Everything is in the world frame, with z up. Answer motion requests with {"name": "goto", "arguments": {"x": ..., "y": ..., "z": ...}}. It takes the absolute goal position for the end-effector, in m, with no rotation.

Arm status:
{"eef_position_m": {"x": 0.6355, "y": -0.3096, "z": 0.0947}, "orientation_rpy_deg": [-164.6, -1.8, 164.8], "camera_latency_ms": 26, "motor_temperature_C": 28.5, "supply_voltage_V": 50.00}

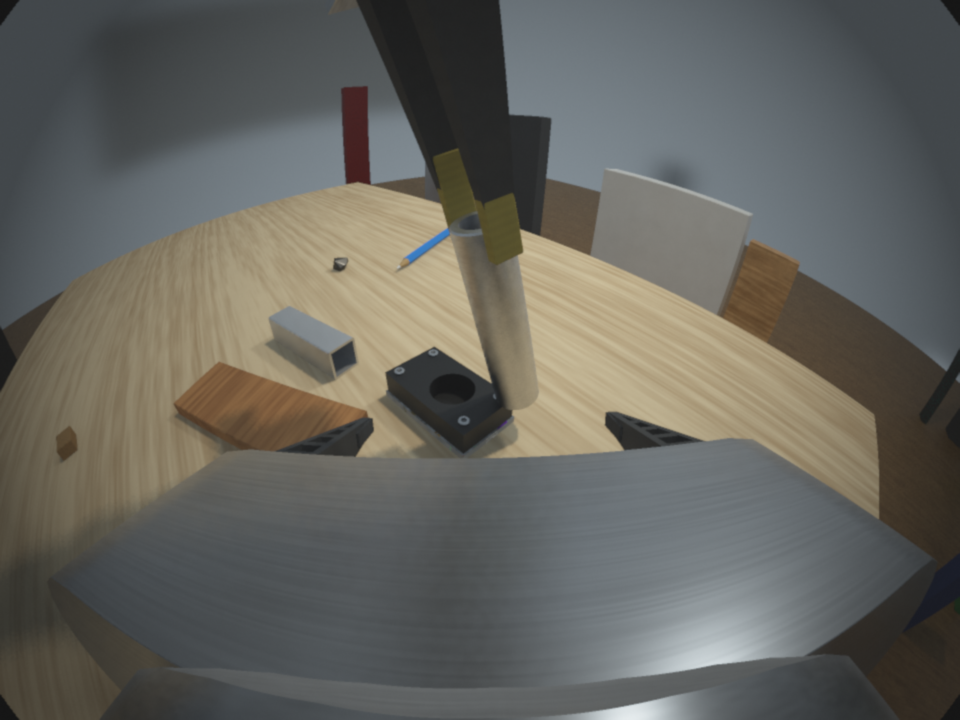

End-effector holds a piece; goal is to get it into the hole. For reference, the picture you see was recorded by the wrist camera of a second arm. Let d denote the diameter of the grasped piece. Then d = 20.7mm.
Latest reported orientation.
[-164.6, -1.8, 164.8]
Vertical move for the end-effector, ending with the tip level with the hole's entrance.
{"name": "goto", "arguments": {"x": 0.6355, "y": -0.3096, "z": 0.0899}}
